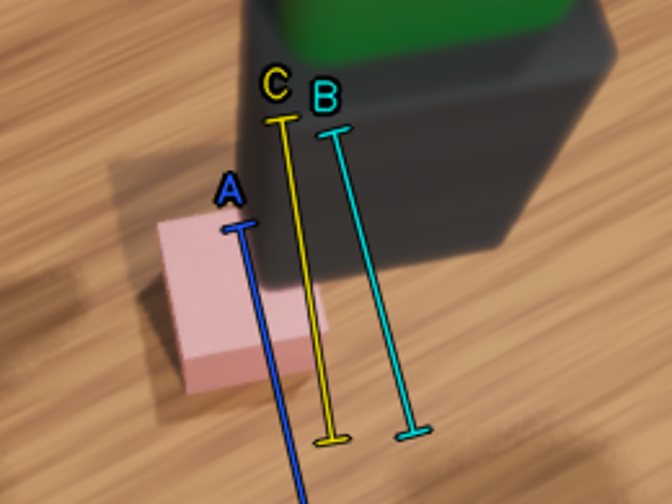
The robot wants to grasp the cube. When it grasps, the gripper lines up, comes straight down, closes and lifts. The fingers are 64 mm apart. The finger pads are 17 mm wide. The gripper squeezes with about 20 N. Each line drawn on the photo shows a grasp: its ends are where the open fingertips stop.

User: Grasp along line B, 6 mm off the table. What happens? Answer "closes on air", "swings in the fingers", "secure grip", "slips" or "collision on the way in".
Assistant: closes on air
